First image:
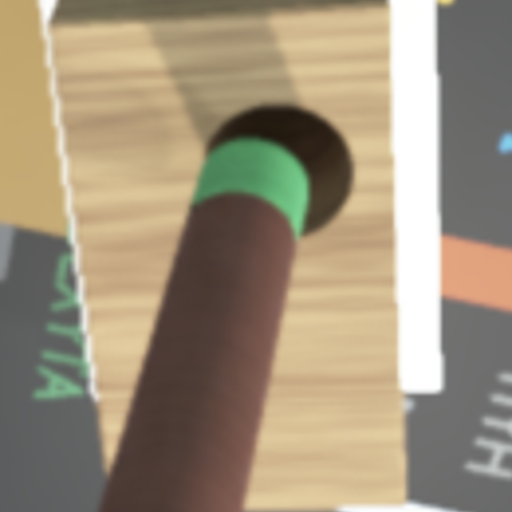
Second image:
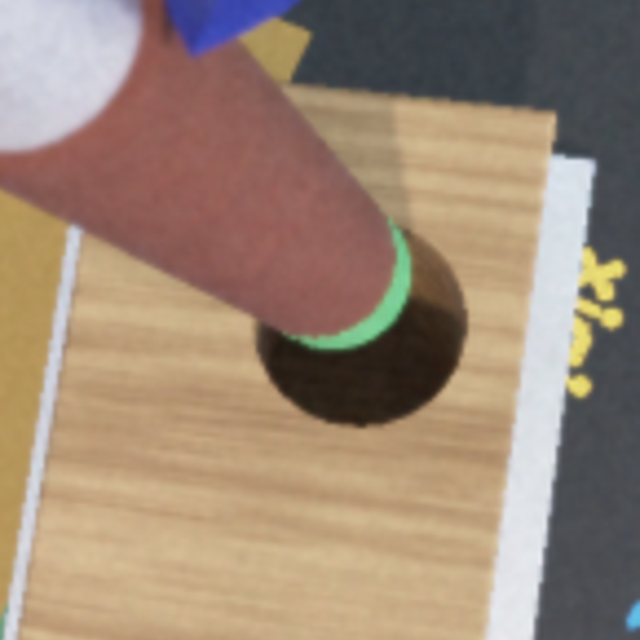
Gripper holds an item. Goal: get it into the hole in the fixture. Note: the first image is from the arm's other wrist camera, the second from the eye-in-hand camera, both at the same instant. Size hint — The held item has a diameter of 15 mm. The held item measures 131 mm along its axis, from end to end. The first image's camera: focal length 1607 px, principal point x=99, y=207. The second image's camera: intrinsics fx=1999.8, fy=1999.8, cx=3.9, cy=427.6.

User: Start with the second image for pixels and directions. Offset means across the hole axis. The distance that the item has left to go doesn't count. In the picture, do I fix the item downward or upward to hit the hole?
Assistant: Fix it downward in the picture.
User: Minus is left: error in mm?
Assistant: -2.4 mm
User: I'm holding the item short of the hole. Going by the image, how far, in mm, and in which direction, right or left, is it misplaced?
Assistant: 2.4 mm, left
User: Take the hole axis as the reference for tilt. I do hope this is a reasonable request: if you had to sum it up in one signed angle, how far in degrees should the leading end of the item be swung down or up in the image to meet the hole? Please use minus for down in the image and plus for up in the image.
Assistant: -6°
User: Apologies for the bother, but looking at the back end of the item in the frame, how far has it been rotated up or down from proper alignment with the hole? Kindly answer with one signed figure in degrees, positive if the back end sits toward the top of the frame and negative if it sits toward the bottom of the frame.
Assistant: -6°
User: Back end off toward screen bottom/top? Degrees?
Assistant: Toward screen bottom, 6°
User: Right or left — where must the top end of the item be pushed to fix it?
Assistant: It must be pushed to the right.
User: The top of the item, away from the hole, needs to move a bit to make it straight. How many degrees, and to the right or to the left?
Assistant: 9° to the right
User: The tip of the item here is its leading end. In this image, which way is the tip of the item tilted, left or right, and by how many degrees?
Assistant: Right, 9 degrees
